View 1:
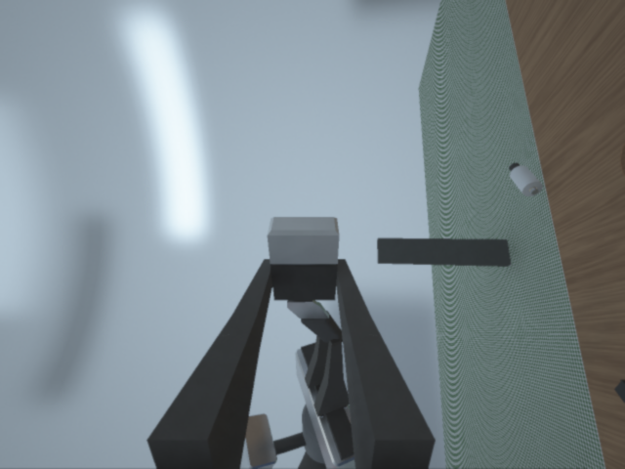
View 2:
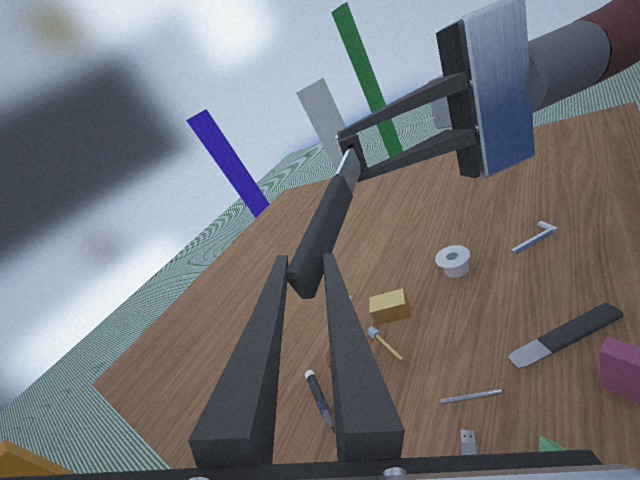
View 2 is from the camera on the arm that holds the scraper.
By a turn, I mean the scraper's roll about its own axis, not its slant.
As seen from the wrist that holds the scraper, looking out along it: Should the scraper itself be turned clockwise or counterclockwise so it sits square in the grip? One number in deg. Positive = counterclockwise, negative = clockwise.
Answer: -28
